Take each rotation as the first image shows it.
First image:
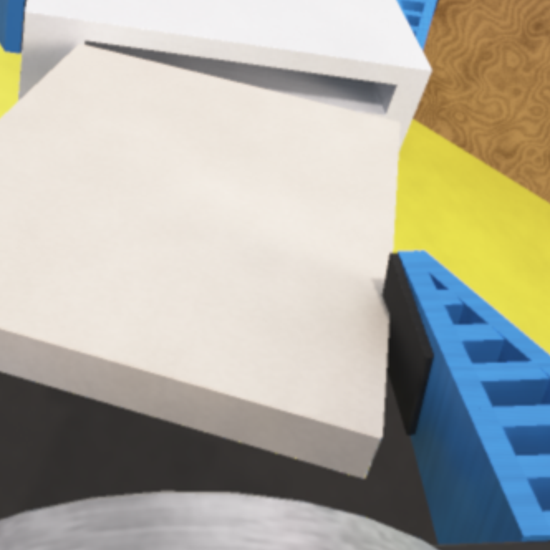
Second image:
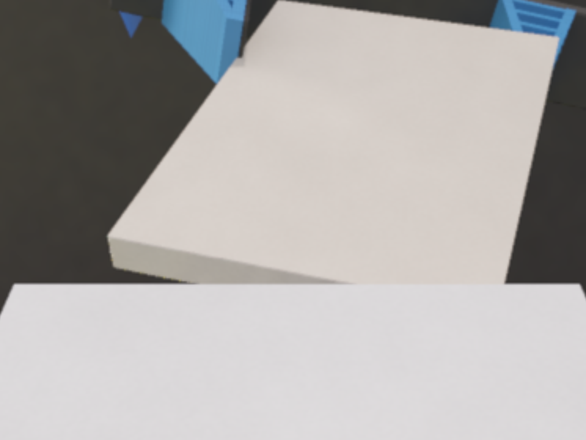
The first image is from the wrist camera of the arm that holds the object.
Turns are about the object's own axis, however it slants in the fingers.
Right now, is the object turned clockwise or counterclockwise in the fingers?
clockwise
